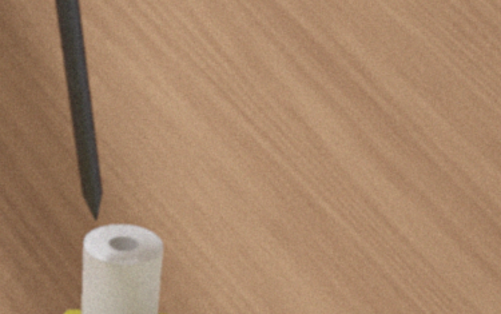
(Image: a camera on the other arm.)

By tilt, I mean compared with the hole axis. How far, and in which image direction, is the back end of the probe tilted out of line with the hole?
8° to the left

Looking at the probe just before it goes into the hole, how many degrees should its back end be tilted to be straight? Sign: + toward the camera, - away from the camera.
-4°

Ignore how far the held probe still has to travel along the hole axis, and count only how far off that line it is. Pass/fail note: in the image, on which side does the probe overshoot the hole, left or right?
Left

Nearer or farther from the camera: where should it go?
farther
